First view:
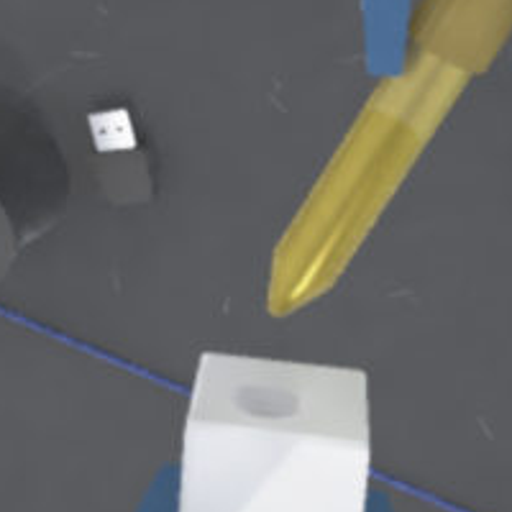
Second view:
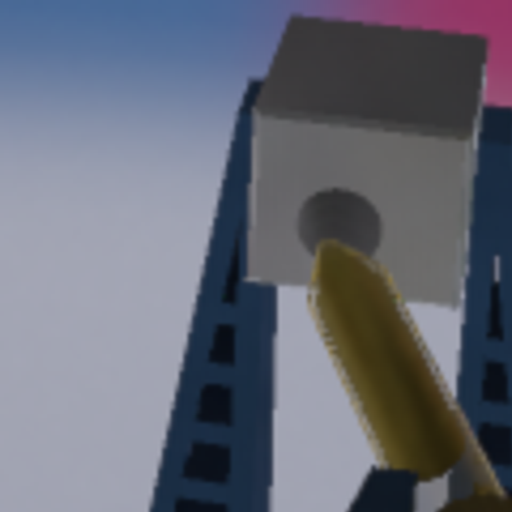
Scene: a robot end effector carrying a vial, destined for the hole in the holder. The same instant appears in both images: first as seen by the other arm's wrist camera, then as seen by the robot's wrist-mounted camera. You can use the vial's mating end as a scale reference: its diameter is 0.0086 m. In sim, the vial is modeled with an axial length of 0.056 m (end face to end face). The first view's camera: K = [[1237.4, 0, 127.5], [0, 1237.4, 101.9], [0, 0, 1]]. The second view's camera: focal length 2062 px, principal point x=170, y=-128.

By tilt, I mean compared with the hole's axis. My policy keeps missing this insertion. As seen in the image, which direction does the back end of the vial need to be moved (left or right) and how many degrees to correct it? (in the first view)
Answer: Left, 24 degrees
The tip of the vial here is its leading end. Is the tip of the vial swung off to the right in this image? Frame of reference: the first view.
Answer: No.
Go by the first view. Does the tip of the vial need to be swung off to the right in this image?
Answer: Yes.
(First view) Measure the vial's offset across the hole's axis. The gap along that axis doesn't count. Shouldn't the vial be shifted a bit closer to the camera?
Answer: Yes
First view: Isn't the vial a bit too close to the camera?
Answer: No
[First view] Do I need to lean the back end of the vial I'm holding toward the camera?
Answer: No.
